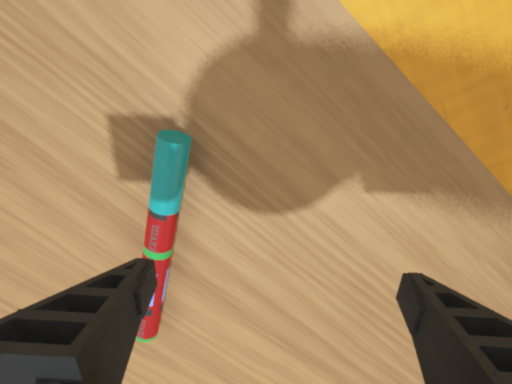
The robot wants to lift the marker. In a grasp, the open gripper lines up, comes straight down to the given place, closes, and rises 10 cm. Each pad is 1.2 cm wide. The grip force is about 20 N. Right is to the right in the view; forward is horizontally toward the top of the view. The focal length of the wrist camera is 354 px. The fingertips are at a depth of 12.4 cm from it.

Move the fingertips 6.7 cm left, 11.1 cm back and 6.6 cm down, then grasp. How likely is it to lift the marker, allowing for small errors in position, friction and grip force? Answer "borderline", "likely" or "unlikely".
borderline

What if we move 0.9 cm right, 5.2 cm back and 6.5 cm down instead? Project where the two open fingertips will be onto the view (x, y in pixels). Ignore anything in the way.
(217, 266) and (363, 273)
